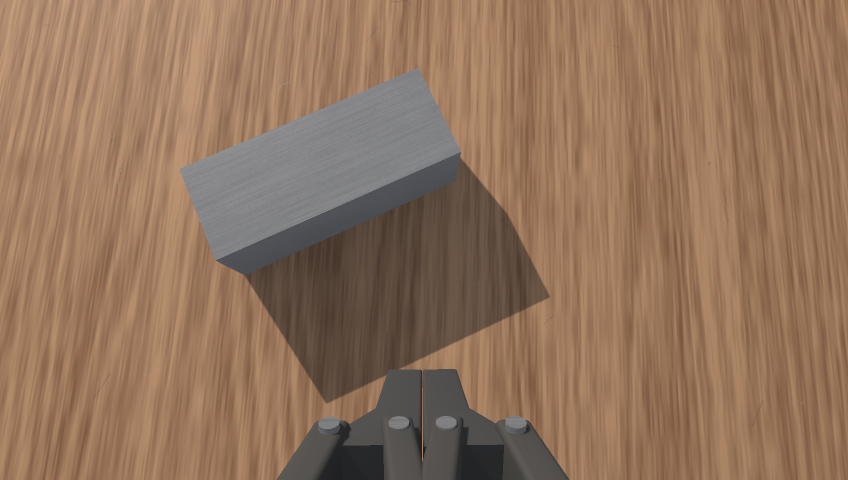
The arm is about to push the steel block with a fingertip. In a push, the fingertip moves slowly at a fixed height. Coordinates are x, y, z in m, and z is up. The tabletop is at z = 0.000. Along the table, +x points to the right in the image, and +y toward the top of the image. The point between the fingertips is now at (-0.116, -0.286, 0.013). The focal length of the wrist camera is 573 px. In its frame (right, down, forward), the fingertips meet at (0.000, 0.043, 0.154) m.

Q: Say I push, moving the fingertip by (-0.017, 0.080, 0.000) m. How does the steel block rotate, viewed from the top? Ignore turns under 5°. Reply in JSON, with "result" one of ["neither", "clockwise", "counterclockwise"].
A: {"result": "counterclockwise"}

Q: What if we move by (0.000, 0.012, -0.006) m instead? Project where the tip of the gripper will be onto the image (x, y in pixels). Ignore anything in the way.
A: (422, 356)

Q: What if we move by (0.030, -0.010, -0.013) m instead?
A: (527, 434)

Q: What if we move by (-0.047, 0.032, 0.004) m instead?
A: (251, 279)

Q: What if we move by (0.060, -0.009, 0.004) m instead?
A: (653, 436)
